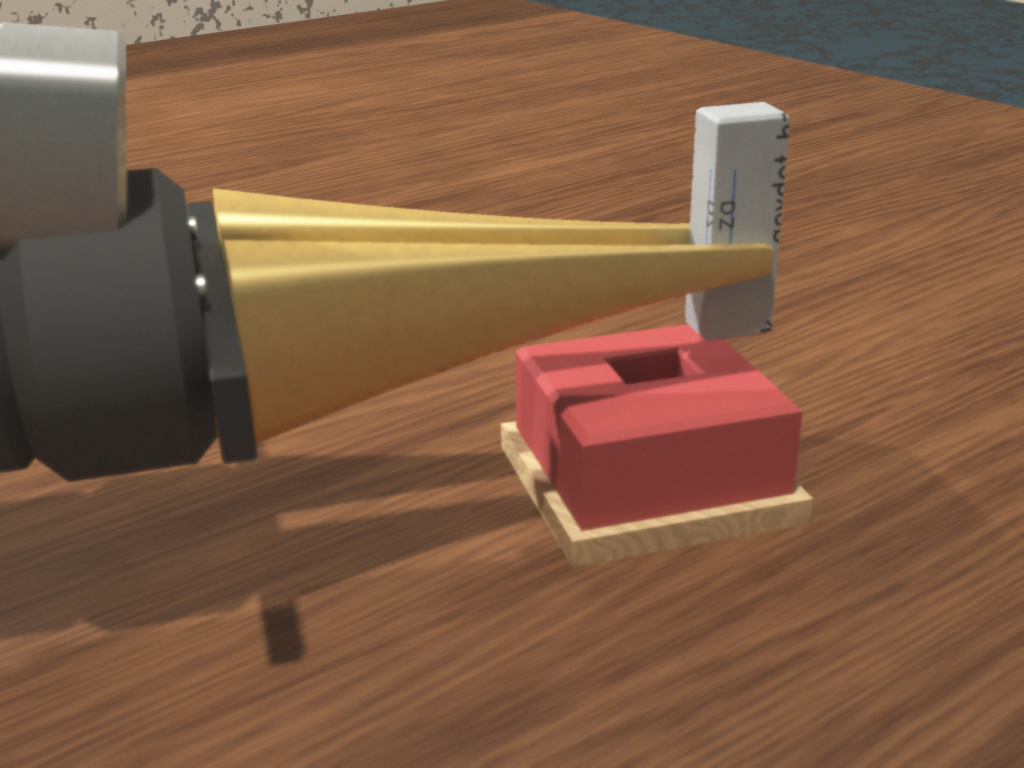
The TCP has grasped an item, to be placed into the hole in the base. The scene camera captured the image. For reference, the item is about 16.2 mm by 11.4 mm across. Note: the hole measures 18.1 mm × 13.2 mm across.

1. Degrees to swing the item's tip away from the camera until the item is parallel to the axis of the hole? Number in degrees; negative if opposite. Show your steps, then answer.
If it were straight, the item would be seen about 66° from end-on
It's seen about 66° from end-on
Its back end leans 66 - 66 = 0°
So: 0
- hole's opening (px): [653, 365]
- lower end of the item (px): [727, 329]
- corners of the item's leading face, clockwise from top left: [689, 324], [747, 317], [765, 333], [706, 341]
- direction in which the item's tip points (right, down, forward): [0.01, 0.89, 0.45]
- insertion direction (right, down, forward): [0.01, 0.89, 0.45]
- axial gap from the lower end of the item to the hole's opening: 9.6 mm
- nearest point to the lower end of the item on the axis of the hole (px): [655, 327]
